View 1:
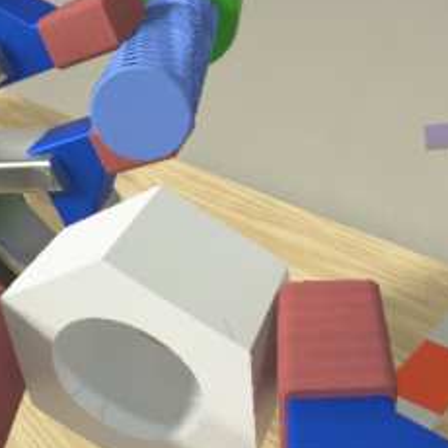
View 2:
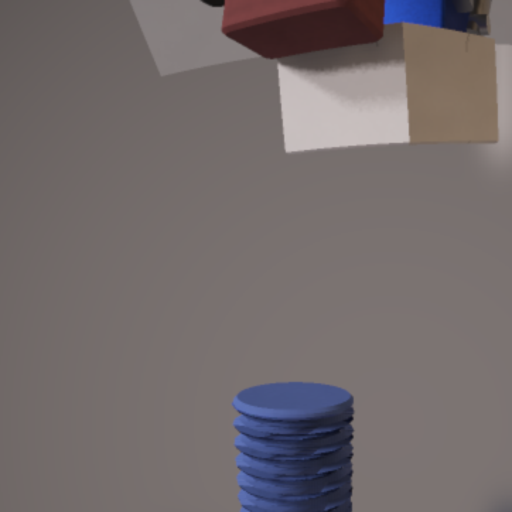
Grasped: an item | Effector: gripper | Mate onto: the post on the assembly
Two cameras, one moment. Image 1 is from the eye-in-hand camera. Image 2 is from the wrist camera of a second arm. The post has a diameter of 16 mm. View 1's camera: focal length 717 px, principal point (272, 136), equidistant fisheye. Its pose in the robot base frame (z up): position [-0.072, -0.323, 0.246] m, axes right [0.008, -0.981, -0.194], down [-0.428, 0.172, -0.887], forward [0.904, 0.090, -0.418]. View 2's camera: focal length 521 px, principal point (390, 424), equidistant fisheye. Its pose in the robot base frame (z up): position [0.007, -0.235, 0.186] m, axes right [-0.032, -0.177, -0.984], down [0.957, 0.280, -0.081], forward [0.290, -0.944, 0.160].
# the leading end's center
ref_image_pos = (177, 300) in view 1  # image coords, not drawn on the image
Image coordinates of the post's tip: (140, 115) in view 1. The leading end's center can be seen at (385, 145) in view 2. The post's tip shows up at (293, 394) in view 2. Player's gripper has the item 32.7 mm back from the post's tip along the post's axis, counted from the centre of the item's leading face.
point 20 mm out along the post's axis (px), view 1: (112, 184)
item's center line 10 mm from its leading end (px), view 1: (140, 359)
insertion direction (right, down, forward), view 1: [0.01, -0.44, 0.90]
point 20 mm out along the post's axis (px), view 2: (296, 234)
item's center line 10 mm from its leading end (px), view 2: (380, 72)
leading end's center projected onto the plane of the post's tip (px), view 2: (374, 387)
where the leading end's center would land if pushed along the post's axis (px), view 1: (203, 161)

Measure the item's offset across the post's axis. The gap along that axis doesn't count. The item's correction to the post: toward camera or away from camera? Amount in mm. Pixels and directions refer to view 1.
Toward camera, 4 mm.

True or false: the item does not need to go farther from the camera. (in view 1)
True

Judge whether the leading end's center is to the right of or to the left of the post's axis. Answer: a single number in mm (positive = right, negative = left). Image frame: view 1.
11

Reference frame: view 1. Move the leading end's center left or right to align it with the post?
left
